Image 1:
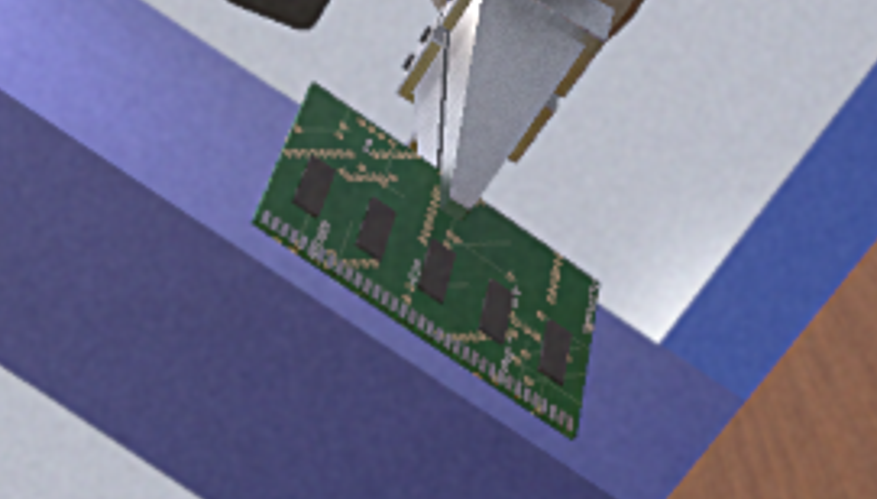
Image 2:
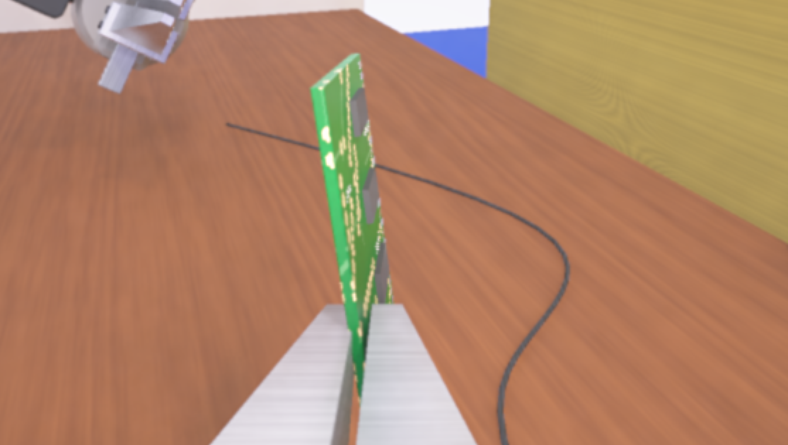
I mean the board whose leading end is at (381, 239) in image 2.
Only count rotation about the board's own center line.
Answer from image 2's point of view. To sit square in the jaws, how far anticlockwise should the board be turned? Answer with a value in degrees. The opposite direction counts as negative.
-7
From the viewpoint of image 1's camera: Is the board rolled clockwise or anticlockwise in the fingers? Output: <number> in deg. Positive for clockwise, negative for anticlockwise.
7
